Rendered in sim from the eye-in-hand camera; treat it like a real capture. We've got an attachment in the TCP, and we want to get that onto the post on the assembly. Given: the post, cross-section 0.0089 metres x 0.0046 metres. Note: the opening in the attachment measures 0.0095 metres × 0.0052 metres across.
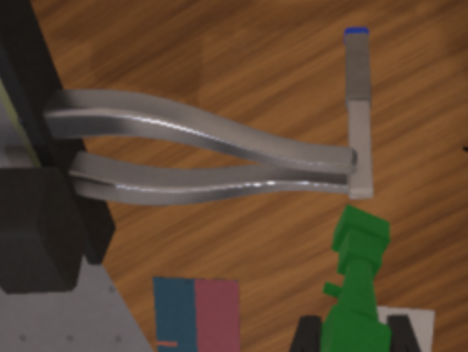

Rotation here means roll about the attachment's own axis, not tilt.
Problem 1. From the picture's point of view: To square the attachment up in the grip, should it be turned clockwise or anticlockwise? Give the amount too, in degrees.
anticlockwise, 25 degrees
